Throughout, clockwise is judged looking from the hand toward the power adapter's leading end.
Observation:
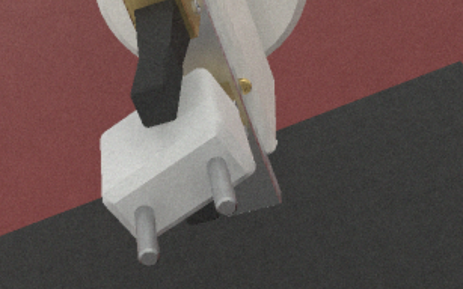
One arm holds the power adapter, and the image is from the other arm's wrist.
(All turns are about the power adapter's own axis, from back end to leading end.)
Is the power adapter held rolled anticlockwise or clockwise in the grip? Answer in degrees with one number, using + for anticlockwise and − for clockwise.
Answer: -15
